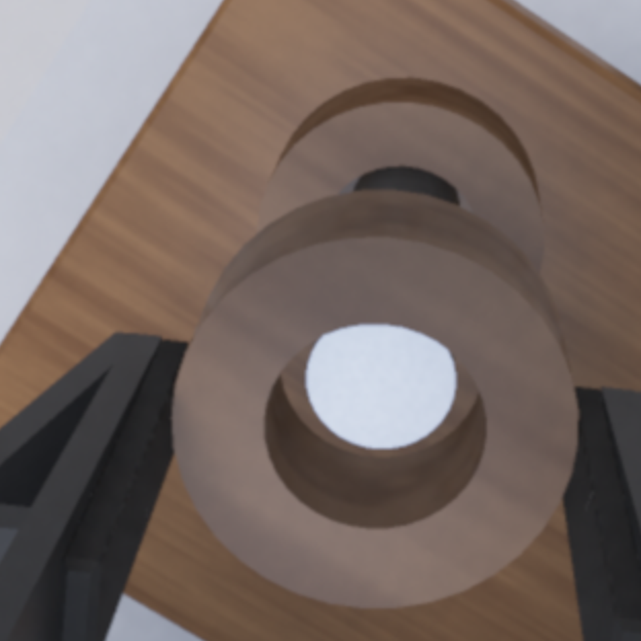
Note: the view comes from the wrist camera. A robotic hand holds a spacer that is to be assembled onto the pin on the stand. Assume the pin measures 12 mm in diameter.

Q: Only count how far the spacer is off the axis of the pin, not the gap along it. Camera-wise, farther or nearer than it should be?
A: Nearer
